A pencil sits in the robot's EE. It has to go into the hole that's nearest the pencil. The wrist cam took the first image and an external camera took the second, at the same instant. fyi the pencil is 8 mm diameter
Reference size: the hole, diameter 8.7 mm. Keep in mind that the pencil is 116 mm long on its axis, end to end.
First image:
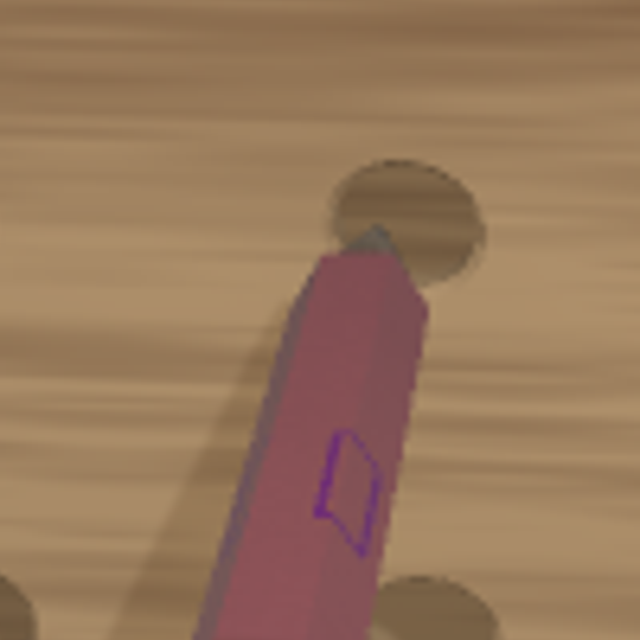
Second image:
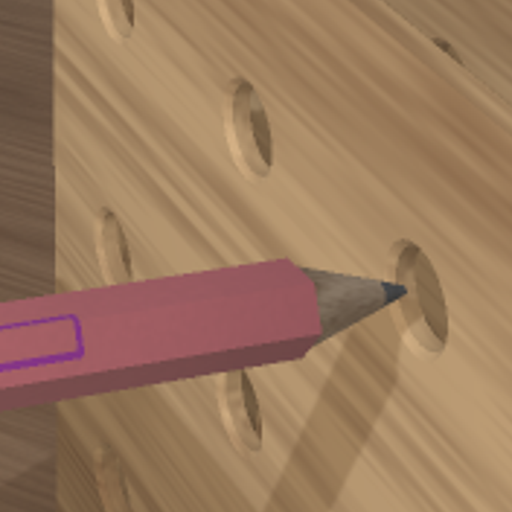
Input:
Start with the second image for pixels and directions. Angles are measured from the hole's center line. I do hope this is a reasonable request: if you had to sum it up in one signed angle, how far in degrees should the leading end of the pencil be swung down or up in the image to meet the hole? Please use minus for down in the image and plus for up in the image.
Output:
+3°
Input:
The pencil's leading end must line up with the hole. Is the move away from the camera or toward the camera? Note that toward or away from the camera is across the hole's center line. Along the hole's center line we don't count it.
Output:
Toward
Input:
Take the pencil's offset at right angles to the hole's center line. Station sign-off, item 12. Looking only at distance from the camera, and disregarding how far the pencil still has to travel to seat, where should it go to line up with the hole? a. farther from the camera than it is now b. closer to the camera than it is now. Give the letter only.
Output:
b
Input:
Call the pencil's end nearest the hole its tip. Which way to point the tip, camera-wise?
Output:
Toward the camera.
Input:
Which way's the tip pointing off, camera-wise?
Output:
Away from the camera.
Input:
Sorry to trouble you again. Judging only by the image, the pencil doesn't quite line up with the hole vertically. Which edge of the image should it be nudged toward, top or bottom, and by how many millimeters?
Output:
Bottom, 1 mm
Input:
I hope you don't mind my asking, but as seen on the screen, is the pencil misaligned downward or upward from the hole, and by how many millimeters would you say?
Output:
Upward, 1 mm
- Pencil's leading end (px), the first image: (378, 231)
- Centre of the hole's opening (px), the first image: (404, 232)
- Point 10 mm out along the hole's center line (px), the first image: (376, 323)
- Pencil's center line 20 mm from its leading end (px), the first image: (340, 389)
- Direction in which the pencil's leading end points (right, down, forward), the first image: [-0.01, -0.27, 0.96]
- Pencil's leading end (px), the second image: (403, 290)
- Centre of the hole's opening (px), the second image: (415, 300)
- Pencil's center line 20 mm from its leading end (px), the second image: (187, 325)
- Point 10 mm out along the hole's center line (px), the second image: (303, 325)
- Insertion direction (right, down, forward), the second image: [0.95, -0.17, 0.26]
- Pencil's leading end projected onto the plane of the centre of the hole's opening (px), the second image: (406, 289)
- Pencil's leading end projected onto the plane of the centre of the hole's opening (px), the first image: (379, 230)
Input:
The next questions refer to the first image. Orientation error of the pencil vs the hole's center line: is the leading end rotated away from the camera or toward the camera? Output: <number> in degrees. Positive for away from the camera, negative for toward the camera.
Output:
7
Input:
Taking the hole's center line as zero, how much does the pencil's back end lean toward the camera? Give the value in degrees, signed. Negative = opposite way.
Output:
7
